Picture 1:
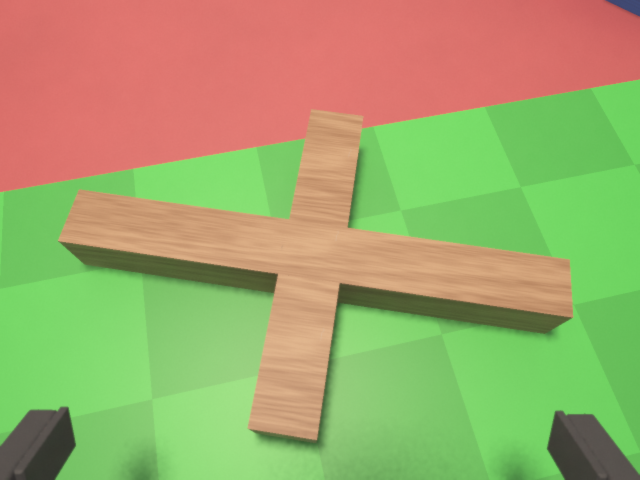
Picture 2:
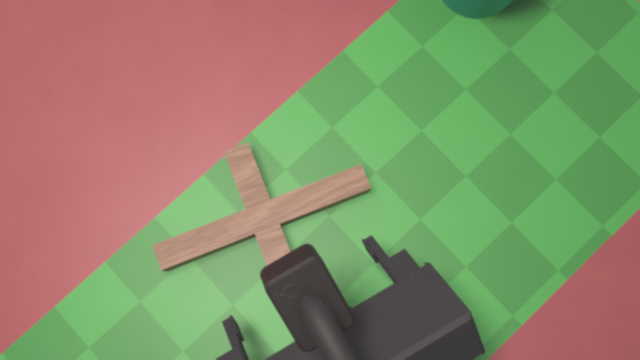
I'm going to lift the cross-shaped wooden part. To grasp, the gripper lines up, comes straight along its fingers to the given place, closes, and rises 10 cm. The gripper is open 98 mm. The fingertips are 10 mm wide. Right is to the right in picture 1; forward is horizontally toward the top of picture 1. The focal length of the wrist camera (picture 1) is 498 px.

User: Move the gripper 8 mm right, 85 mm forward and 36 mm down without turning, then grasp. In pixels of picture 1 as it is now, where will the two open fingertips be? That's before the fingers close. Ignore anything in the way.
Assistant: (194, 168) and (481, 172)

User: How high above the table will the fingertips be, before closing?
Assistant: 21 mm

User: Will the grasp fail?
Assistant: No
